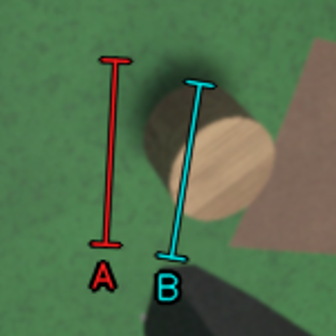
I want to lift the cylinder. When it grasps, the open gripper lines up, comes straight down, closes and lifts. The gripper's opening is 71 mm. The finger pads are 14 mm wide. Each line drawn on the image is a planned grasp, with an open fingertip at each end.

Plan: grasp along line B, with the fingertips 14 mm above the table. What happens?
It's held firmly, and lifts cleanly.
